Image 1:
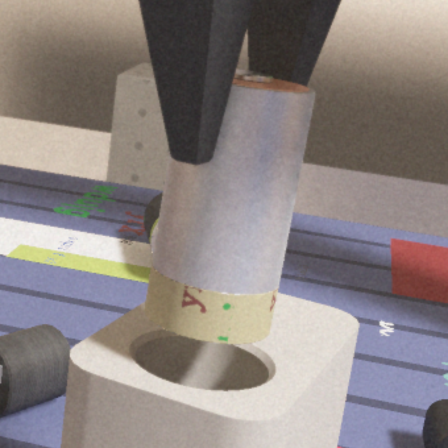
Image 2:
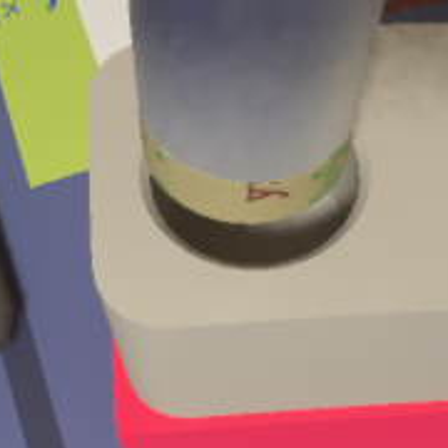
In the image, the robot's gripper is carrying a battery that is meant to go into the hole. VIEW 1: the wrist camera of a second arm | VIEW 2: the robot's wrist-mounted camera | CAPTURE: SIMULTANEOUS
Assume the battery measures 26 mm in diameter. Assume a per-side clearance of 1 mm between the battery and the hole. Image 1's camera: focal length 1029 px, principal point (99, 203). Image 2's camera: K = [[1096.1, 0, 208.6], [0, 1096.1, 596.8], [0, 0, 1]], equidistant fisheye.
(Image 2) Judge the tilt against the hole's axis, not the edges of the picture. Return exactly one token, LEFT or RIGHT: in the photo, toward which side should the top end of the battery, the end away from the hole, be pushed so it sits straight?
LEFT
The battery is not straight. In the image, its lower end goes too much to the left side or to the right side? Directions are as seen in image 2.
left
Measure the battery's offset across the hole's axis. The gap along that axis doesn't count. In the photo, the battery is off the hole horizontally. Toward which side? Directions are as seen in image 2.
The left side
